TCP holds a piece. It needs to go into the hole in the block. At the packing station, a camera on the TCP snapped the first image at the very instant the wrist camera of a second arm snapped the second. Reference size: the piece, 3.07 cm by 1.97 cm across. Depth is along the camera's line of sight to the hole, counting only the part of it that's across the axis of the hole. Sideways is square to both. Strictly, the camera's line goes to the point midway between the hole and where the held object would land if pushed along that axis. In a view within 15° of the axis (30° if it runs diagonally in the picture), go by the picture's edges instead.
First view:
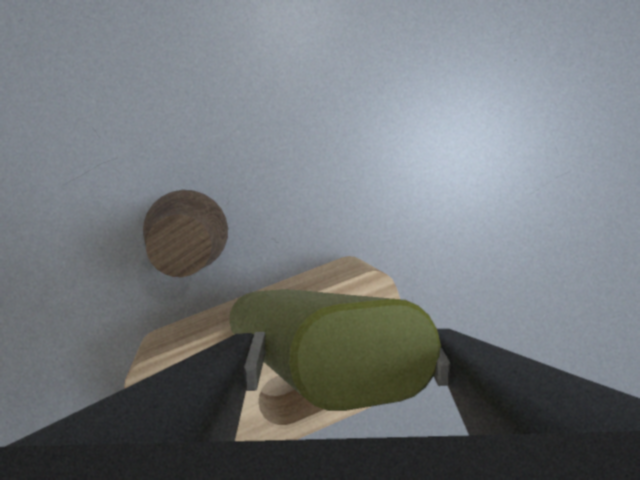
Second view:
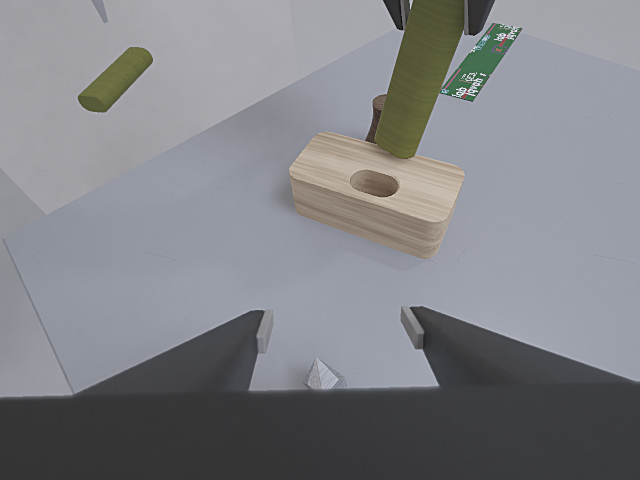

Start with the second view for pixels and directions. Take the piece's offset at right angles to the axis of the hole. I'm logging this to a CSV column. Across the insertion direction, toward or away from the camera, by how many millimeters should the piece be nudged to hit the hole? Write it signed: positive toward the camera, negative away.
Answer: 32.1
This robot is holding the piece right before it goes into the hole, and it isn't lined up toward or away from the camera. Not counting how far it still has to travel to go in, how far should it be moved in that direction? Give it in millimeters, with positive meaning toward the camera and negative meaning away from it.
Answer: +32.1 mm
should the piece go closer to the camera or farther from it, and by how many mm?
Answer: closer to the camera, 32.1 mm
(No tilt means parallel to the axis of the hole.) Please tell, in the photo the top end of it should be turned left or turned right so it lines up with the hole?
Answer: left
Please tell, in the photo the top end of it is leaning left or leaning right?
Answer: right
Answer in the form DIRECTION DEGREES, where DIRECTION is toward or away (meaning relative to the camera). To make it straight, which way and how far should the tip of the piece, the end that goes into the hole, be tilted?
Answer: away 6
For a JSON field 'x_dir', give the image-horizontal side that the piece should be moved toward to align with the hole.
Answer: left
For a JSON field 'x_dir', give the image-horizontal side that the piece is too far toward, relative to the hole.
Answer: right
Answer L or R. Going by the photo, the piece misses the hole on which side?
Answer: R
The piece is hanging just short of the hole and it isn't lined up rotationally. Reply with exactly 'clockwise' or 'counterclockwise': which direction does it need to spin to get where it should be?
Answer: counterclockwise
